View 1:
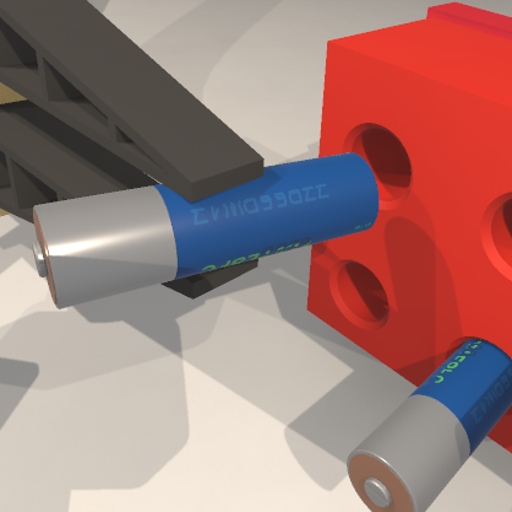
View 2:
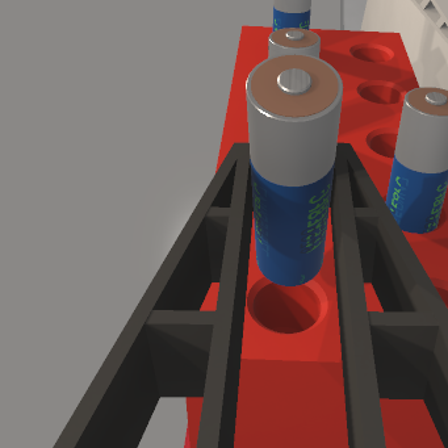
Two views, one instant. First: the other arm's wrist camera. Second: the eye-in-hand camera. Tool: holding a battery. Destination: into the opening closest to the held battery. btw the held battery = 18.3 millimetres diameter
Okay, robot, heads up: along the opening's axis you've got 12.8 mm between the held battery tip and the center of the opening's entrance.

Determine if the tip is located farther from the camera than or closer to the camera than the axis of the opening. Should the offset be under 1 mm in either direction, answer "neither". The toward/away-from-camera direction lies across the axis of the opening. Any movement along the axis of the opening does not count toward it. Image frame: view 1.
Closer
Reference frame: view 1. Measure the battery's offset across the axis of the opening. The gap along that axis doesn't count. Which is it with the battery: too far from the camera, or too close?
Too close to the camera, 3.4 mm.
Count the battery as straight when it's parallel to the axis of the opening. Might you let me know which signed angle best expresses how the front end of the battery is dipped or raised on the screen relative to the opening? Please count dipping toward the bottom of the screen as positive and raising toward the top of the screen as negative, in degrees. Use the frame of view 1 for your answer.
+12°
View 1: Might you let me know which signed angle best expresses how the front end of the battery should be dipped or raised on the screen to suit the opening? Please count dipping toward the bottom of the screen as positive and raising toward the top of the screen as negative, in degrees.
-12°
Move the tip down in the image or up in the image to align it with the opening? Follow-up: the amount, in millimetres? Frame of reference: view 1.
Up, 3.2 mm
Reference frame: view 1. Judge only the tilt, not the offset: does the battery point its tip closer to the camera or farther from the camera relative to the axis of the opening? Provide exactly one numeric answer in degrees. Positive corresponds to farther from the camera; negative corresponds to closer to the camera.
-11
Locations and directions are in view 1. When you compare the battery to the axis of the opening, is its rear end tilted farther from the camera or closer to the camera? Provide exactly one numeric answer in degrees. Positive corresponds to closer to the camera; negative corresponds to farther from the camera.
-11
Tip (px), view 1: [357, 191]
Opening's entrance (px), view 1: [375, 167]
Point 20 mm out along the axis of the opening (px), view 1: [320, 193]
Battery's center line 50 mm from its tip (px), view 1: [133, 239]
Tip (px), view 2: [289, 256]
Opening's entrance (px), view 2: [287, 301]
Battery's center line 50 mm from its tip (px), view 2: [293, 136]
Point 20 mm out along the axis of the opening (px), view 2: [290, 249]
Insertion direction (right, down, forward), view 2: [-0.04, 0.82, 0.57]
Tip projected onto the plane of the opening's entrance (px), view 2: [287, 288]
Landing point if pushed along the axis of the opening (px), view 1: [390, 174]
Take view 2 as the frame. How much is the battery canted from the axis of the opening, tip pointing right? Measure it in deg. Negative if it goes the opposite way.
1
